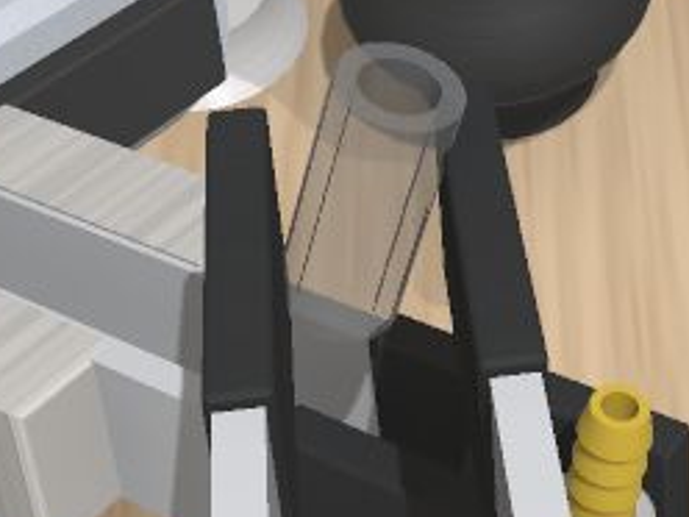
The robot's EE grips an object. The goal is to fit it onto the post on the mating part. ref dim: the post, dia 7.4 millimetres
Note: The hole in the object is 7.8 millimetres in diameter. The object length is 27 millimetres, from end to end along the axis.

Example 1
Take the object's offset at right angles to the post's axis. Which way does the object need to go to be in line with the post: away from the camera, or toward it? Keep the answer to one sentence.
It needs to go toward the camera.

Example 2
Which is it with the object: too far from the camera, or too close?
Too far from the camera, 8.4 mm.

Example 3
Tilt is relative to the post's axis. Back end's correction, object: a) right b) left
b

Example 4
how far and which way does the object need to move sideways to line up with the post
28.4 mm right

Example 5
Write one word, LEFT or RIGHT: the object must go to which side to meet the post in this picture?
RIGHT

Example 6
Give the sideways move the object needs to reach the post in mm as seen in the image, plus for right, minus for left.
+28.4 mm
